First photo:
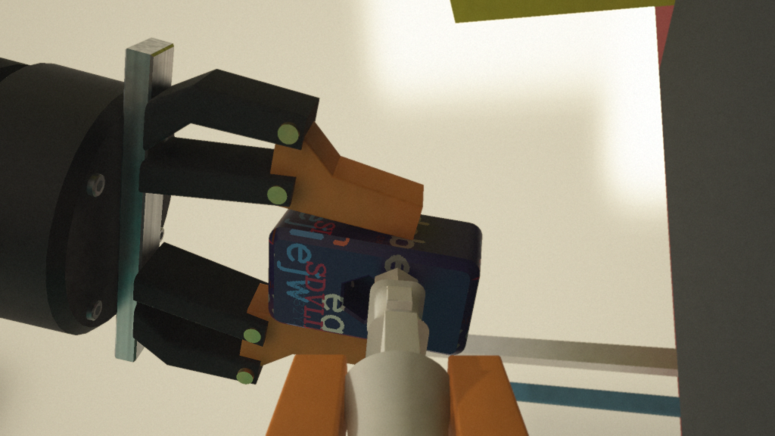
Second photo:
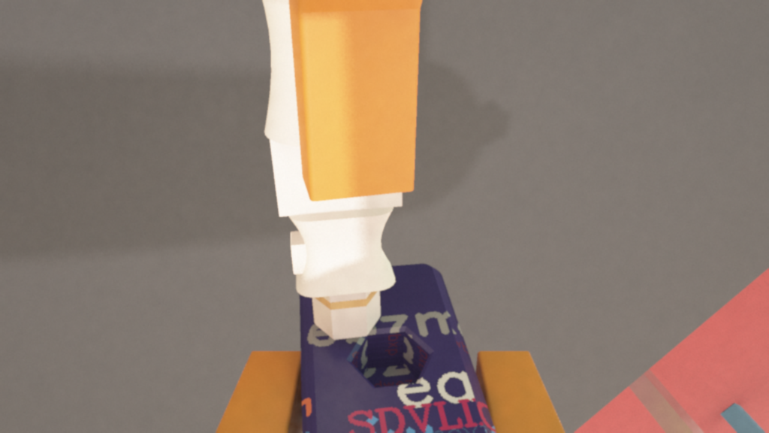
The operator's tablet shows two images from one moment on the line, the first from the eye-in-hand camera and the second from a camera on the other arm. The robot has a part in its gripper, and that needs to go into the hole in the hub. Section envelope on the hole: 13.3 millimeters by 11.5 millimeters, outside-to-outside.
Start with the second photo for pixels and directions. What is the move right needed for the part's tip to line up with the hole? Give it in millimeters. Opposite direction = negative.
7
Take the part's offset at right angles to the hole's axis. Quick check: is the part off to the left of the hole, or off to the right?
It's off to the left.
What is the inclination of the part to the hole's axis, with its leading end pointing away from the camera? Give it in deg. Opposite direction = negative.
-10
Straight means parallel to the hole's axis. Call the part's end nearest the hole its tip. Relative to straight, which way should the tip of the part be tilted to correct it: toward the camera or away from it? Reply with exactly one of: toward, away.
away
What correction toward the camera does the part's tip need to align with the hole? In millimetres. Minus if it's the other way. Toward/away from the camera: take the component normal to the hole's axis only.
6
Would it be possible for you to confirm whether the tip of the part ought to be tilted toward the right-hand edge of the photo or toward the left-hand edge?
It ought to be tilted toward the left-hand edge.
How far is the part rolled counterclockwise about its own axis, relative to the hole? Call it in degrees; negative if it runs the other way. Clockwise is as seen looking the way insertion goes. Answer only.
1
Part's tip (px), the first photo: [395, 287]
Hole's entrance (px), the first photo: [366, 300]
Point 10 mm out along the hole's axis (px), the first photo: [357, 325]
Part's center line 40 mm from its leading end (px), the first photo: [397, 418]
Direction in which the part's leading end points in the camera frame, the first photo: [-0.01, -0.45, 0.89]
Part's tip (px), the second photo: [347, 321]
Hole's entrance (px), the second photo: [390, 355]
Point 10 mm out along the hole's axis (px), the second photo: [391, 310]
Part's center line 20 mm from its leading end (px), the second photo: [341, 216]
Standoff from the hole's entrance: 2 mm
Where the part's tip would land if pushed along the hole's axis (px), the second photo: [348, 329]
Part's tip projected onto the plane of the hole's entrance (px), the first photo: [396, 282]
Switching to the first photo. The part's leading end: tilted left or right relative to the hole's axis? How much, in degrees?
Left, 9°
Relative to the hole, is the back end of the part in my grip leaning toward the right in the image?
Yes
